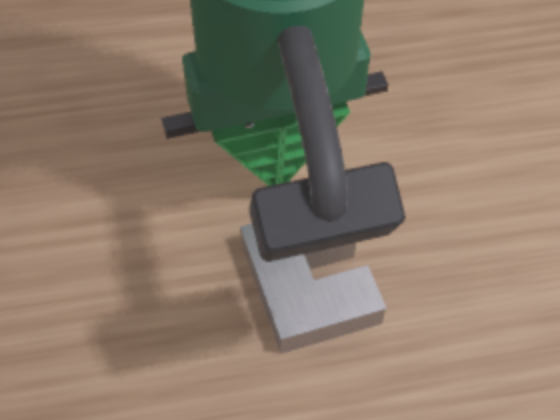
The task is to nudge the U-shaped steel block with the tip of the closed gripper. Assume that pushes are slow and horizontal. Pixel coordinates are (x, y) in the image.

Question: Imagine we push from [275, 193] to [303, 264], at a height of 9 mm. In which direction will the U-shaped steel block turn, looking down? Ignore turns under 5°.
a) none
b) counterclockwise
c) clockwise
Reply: a
